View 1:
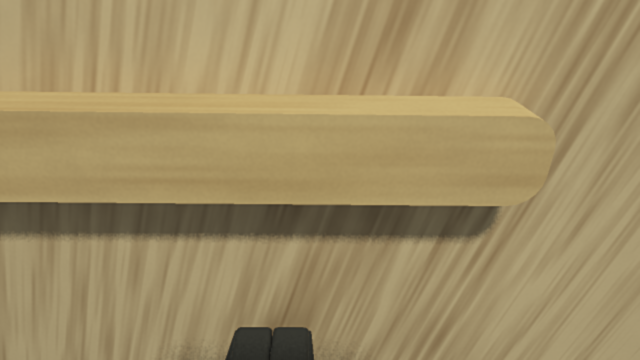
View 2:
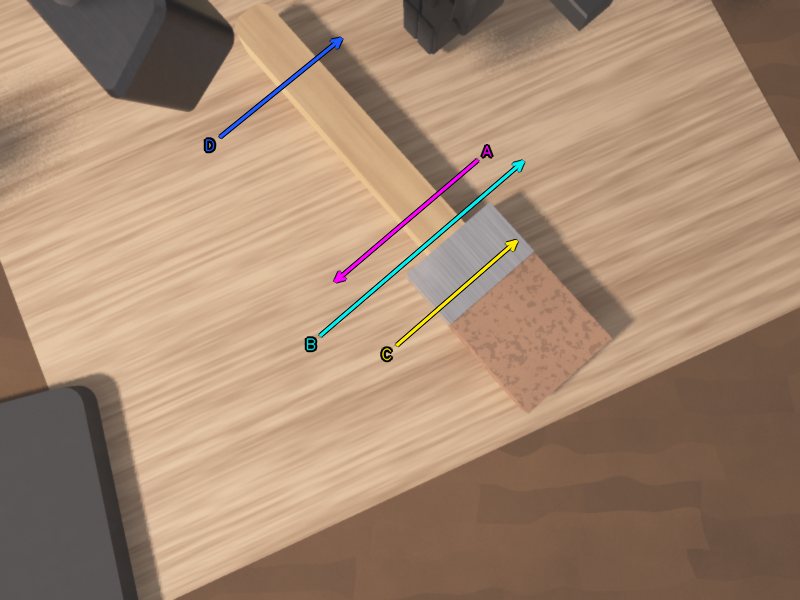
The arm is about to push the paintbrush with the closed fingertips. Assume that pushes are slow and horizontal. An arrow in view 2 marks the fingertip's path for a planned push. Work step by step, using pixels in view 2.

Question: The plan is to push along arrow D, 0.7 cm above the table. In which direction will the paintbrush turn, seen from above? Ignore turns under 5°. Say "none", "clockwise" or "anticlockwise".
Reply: Center of mass: (434, 227)
Path: (220, 136) to (340, 39)
Looking along the push, its line passes 8.7 cm left of the center of mass.
Pushing on the left turns it clockwise.
Answer: clockwise
